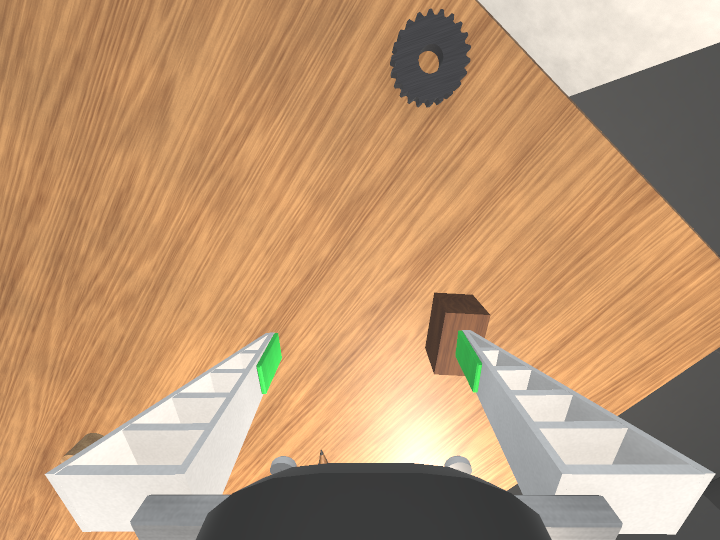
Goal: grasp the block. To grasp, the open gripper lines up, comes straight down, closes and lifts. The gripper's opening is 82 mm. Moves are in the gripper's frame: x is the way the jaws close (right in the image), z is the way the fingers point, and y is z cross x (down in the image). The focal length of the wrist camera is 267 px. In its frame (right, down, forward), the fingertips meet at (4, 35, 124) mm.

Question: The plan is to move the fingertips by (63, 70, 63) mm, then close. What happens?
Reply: It slips out as the fingers close.

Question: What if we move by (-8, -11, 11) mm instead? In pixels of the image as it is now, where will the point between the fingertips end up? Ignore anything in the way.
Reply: (351, 312)

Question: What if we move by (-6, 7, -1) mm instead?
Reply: (355, 358)
